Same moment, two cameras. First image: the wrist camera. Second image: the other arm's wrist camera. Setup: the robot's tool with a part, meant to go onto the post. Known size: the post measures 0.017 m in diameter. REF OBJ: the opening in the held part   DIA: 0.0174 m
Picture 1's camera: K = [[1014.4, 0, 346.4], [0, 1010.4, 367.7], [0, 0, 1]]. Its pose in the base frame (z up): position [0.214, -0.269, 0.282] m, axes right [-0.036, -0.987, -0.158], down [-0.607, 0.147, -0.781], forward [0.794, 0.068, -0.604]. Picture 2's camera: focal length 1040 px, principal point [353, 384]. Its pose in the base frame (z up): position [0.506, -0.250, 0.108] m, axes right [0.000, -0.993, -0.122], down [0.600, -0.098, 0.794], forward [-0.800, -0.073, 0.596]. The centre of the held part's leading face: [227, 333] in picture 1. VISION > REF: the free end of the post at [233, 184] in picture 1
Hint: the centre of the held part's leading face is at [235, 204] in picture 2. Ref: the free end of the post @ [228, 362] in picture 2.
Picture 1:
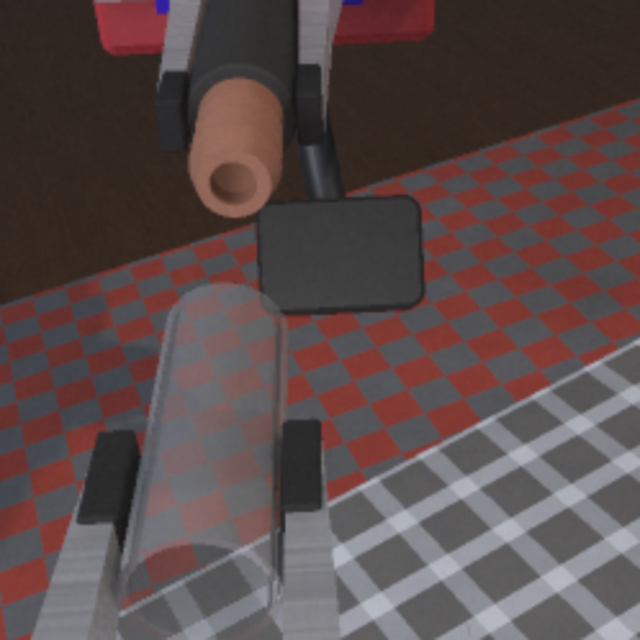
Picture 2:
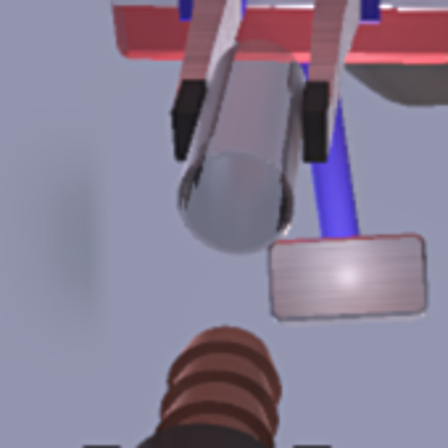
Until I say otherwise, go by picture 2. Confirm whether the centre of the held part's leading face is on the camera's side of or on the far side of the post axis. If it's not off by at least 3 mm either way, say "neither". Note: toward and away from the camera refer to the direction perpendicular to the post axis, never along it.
camera's side
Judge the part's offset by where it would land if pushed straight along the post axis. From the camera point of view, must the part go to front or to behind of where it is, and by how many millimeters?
To behind, 12 mm
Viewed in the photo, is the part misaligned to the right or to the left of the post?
Left
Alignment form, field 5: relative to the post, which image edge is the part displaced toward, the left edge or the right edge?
Left edge
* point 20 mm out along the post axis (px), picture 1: [226, 241]
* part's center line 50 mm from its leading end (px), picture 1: [203, 568]
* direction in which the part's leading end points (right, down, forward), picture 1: [-0.04, -0.60, 0.80]
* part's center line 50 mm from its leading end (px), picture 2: [257, 93]
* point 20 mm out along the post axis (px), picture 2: [240, 293]
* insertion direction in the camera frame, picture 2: [0.00, 0.60, -0.80]
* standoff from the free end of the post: 29 mm
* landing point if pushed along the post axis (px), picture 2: [218, 294]
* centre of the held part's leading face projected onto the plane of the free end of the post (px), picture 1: [236, 243]
